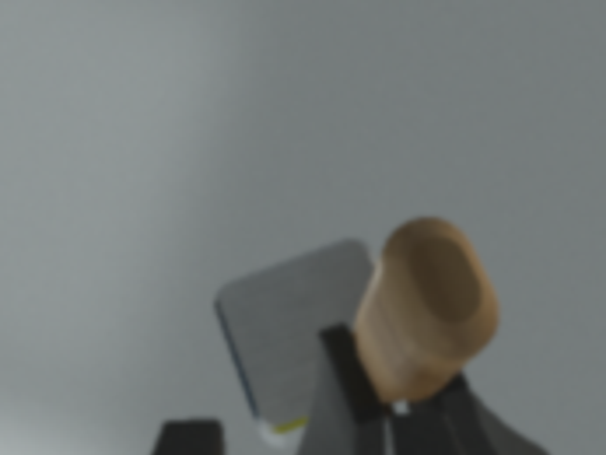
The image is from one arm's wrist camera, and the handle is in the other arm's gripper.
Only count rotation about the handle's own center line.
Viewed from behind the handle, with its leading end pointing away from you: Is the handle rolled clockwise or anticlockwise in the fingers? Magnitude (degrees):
Clockwise, 5°
